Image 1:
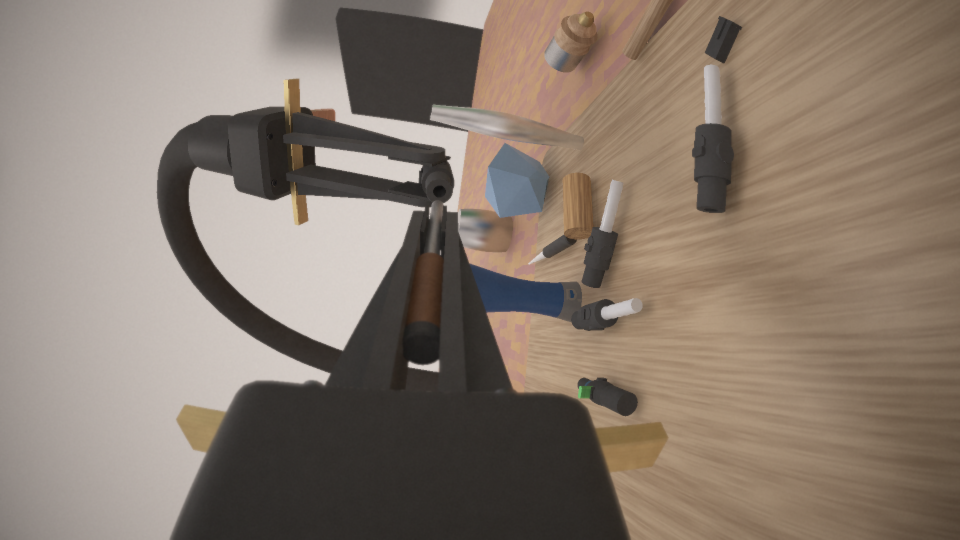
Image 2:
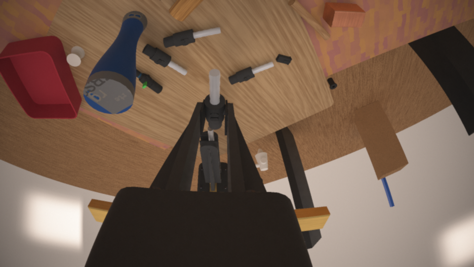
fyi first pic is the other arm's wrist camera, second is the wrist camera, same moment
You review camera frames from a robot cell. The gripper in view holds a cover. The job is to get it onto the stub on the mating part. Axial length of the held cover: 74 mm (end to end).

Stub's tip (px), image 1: [437, 205]
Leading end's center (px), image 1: [439, 191]
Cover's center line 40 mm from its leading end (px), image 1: [436, 170]
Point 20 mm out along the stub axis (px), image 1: [439, 194]
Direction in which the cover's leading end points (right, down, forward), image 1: [0.15, 0.48, -0.86]
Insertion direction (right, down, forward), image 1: [0.07, 0.46, -0.88]
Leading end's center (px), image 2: [215, 123]
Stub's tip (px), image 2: [210, 128]
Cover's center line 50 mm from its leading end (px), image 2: [214, 93]
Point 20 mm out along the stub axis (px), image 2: [209, 117]
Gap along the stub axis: 7.9 mm
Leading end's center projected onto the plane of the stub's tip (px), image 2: [215, 128]
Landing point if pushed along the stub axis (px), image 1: [438, 196]
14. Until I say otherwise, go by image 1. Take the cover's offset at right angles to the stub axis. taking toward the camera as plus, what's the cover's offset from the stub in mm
+5.3 mm
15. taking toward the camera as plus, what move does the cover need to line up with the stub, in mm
-5.3 mm
